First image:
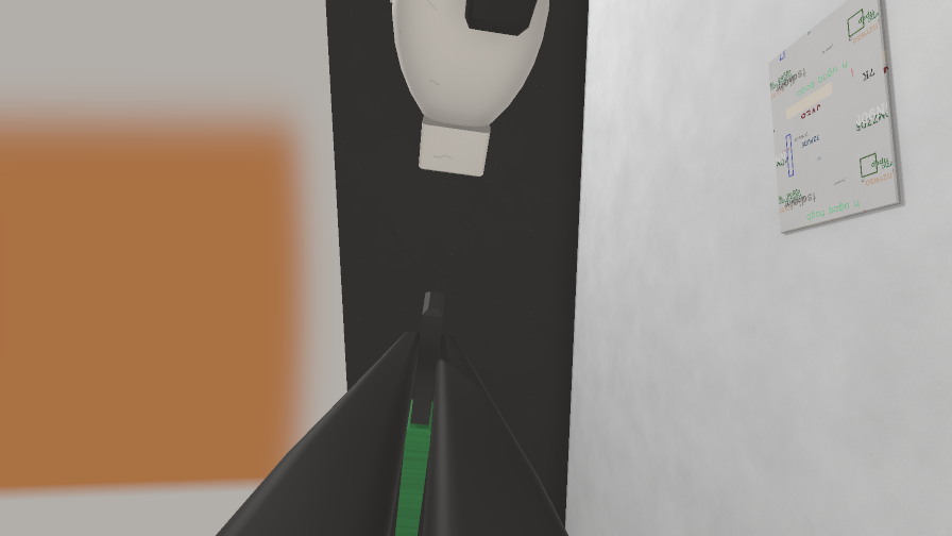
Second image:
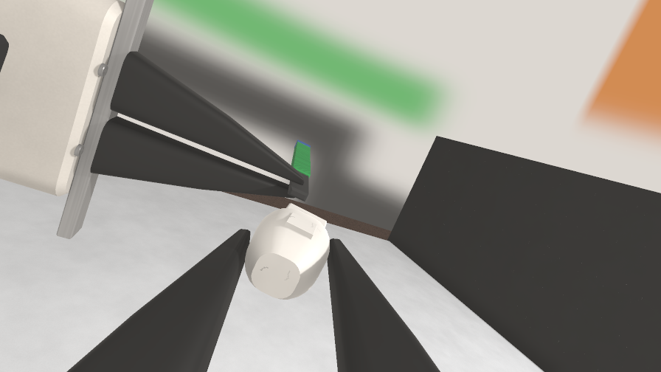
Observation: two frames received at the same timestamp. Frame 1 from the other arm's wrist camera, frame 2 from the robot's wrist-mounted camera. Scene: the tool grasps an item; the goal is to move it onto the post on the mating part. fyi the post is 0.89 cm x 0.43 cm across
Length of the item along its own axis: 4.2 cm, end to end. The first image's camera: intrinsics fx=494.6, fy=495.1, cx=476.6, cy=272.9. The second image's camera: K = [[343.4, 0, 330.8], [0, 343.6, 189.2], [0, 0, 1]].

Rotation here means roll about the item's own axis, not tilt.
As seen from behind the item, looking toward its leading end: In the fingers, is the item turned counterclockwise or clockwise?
clockwise
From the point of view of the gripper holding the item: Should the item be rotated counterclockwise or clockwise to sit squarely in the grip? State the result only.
counterclockwise
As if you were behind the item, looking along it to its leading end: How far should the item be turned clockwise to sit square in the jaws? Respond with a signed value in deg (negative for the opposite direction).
-18
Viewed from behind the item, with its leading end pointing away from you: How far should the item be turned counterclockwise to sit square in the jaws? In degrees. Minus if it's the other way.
18
